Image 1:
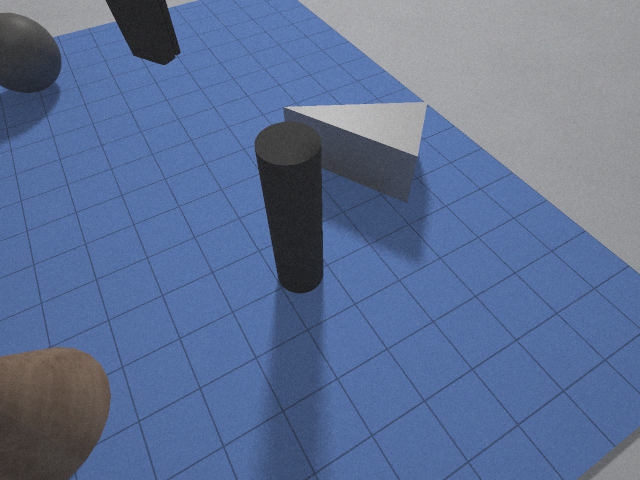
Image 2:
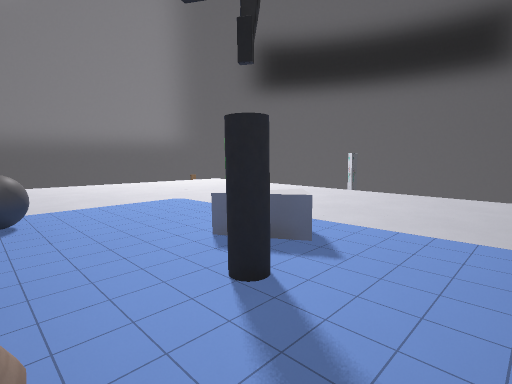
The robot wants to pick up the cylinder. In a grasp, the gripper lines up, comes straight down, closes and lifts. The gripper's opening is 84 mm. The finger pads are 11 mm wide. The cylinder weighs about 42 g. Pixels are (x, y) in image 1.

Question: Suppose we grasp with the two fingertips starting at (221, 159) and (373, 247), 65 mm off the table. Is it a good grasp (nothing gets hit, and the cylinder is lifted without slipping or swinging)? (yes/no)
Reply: yes
